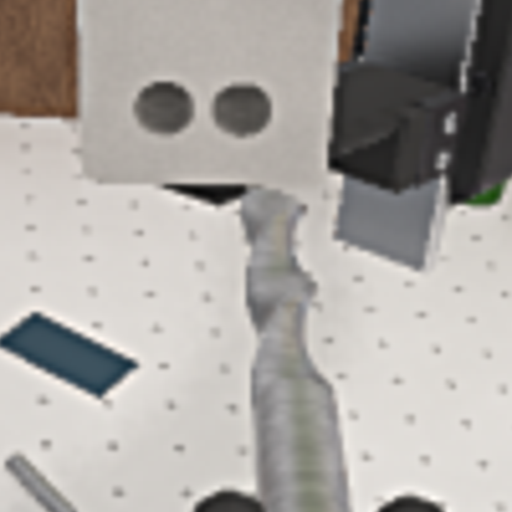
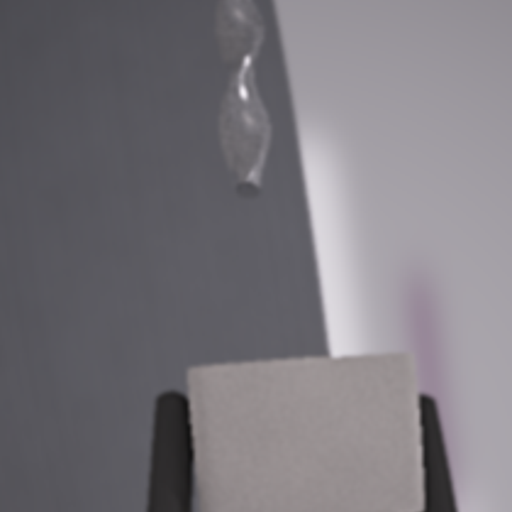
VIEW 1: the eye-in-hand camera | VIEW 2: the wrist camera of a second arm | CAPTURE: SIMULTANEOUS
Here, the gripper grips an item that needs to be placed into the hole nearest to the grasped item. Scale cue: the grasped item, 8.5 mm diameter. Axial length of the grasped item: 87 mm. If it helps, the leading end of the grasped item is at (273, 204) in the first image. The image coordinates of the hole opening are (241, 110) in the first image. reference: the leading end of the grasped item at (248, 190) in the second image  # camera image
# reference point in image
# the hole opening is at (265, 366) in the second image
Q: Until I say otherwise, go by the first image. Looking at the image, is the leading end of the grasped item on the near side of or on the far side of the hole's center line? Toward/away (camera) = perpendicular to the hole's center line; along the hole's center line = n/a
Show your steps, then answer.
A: The first image: leading end at (273, 204), hole at (241, 110)
The second image: leading end at (248, 190), hole at (265, 366)
Let g be the gap along the axis, d the offset away from the first image's camera, and s the offset to the right in the first image
s ≈ 3.1 mm
In the first image it looks 12.5 mm out along the axis: 0.4 g + 0.91 d - 0.02 s = 12.5
In the second image it looks 29.1 mm out along the axis: 1.0 g + 0.01 d + 0.06 s = 29.1
Solving: g = 28.9 mm, d = 1.1 mm
So: far side
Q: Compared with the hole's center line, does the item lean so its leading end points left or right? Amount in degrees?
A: 0 deg
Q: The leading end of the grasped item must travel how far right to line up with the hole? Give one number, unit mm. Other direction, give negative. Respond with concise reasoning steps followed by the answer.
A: Leading end at (273, 204), hole at (241, 110)
Gap along the axis ≈ 28.9 mm
Pushed straight in, it lands at (263, 114)
Its miss has a component of 21.5 px right
Scale that way ≈ 6.89 px/mm
Offset = 21.5 / 6.89 = 3.1 mm
So: -3.1
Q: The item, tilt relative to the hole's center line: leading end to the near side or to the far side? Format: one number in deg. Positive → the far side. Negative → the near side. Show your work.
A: If it were straight, the item would be seen about 28° from end-on
It's seen about 25° from end-on
Its back end leans 28 - 25 = 3° to the near side, so its leading end points to the far side
So: 3
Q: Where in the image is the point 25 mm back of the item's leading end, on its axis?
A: (283, 297)
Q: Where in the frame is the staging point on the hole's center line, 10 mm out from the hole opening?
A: (244, 138)
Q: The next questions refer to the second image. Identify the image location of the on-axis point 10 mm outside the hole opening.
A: (259, 305)
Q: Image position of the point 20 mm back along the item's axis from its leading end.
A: (242, 85)
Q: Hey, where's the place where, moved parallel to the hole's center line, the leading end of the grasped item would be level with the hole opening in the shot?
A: (264, 365)
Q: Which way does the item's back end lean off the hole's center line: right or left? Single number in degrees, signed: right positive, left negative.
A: 3
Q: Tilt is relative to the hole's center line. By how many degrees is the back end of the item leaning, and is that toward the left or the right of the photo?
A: 3°, toward the right.
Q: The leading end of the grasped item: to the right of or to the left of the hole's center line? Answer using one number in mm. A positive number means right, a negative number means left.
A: -0.1
